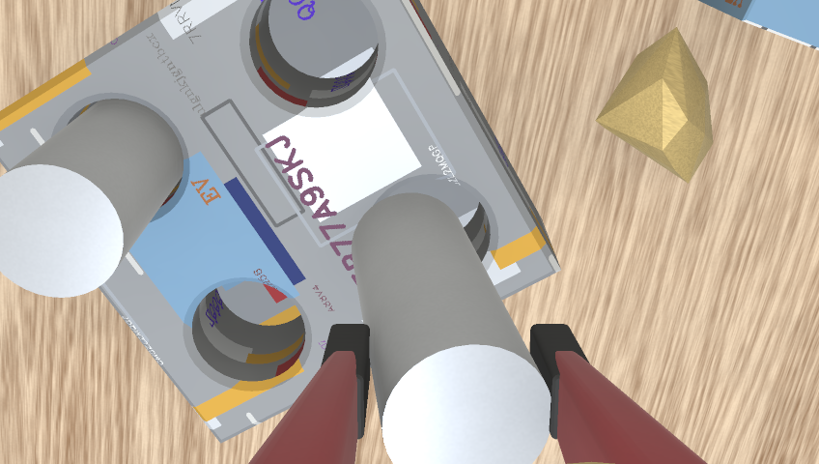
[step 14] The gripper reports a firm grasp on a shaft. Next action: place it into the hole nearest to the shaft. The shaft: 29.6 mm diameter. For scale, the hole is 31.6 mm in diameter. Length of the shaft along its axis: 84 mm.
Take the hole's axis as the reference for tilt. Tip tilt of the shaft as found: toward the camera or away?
As found, the tip is tilted 2° away from the camera.
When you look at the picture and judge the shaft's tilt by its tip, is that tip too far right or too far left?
The tip is too far left.
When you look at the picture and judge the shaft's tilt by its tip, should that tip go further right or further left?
The tip should go further right.
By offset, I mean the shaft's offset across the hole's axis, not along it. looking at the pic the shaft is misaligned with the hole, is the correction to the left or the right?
to the right
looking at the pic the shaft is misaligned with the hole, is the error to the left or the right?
to the left
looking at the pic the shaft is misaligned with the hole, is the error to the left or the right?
to the left
